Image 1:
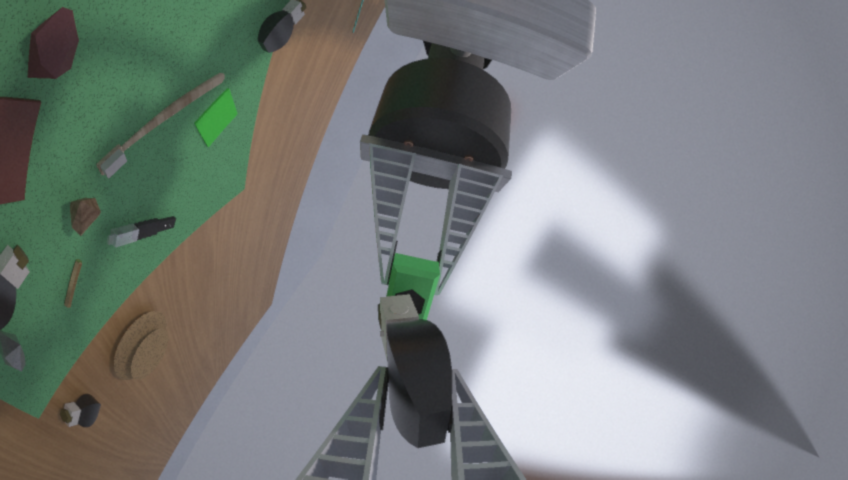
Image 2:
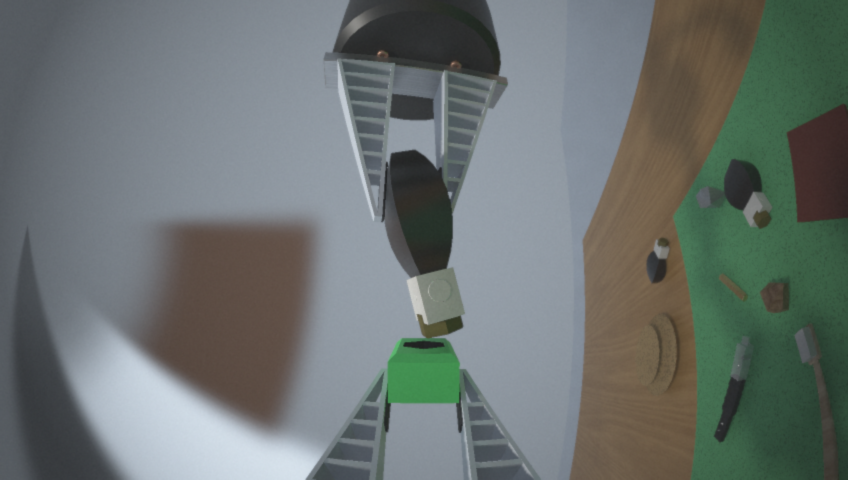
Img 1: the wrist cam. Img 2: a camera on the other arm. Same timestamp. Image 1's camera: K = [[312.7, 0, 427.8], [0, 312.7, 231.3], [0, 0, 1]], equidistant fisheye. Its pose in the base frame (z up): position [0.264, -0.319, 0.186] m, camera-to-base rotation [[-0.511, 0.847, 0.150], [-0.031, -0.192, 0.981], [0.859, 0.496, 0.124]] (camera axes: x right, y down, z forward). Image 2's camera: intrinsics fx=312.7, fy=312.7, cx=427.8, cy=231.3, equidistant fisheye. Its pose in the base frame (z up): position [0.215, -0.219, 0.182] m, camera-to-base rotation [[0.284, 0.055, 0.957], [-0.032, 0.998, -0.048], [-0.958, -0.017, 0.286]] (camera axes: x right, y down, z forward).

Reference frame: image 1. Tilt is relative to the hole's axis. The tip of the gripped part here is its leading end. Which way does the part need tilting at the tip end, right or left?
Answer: Right
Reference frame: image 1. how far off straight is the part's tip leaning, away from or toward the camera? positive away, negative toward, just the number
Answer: -2°
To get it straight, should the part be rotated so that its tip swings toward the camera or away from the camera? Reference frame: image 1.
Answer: Away from the camera
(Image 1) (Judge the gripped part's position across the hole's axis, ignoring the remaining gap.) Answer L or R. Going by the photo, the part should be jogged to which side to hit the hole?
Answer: R
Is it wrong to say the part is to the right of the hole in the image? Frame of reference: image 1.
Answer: Yes
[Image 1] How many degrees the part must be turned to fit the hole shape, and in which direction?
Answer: 11° clockwise
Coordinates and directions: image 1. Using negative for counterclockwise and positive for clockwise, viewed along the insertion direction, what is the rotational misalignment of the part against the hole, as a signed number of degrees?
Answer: -11°
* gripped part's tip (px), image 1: [392, 309]
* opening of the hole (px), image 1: [408, 303]
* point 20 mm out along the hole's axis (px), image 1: [407, 328]
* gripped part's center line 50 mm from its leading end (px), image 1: [419, 391]
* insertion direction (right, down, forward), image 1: [-0.03, -0.31, 0.95]
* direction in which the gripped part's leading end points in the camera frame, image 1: [-0.27, -0.36, 0.90]
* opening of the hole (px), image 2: [423, 344]
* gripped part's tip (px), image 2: [442, 332]
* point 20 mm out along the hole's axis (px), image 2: [423, 289]
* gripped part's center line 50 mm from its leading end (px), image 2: [409, 202]
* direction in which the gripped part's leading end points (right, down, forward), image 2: [0.25, 0.96, -0.16]
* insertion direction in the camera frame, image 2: [0.00, 0.99, -0.17]
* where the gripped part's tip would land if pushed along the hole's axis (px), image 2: [442, 343]
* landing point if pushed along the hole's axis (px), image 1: [393, 305]
